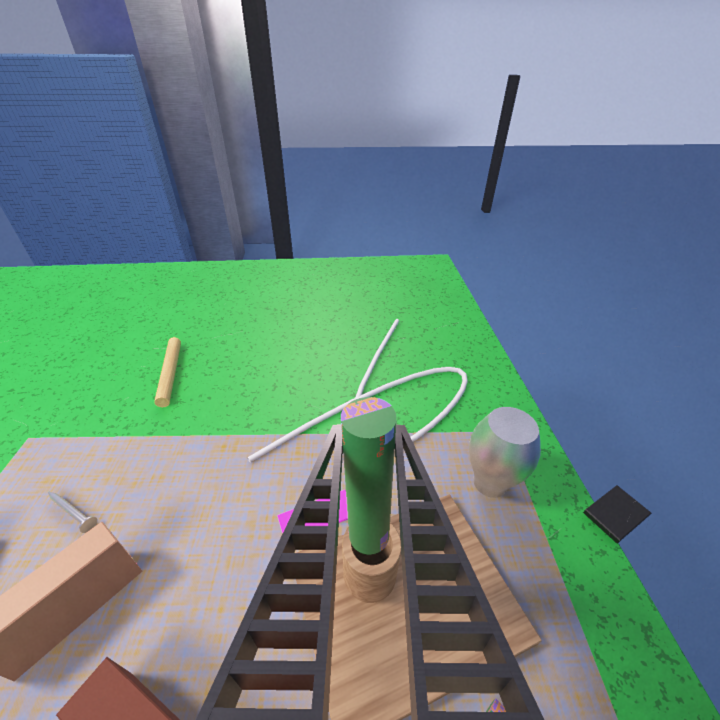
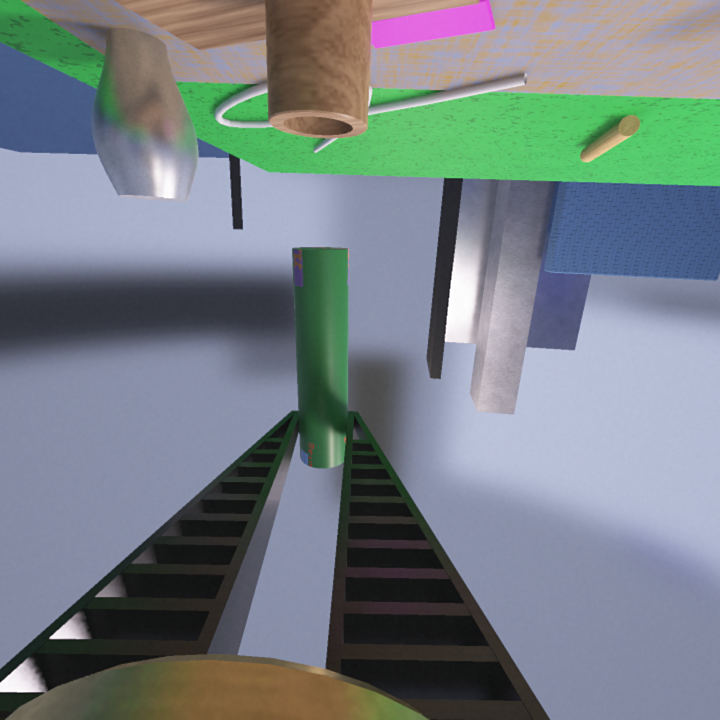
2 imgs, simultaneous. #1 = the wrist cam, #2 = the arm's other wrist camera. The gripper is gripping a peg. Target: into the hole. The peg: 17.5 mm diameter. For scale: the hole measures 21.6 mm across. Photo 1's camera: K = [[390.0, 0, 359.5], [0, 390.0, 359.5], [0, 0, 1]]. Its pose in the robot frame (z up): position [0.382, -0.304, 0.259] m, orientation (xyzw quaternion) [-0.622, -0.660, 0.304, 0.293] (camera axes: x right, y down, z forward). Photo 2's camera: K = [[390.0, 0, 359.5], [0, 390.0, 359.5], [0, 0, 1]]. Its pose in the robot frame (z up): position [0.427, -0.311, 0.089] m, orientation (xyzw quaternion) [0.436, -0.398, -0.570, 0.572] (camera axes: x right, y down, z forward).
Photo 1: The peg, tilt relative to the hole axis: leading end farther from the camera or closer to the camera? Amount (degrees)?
1° closer

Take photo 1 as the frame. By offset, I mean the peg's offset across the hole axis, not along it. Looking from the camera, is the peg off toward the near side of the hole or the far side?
Near side

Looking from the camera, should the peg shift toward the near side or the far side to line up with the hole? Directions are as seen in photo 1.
Far side
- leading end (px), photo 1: [369, 533]
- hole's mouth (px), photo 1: [371, 543]
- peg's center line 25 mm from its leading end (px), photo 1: [368, 501]
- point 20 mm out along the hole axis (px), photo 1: [373, 524]
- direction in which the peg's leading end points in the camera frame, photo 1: [0.02, 0.78, 0.63]
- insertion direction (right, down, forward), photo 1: [-0.01, 0.77, 0.64]
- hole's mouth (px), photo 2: [318, 126]
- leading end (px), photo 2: [320, 248]
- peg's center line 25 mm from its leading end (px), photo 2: [321, 327]
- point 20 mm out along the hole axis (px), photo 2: [317, 196]
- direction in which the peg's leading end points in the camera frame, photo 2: [0.02, -0.95, -0.32]
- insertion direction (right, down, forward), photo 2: [0.04, -0.95, -0.30]
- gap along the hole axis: 36 mm
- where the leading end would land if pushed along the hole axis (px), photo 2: [322, 115]
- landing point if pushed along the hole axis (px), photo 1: [367, 568]

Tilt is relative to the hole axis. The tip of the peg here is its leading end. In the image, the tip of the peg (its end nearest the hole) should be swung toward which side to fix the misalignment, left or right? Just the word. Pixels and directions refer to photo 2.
right
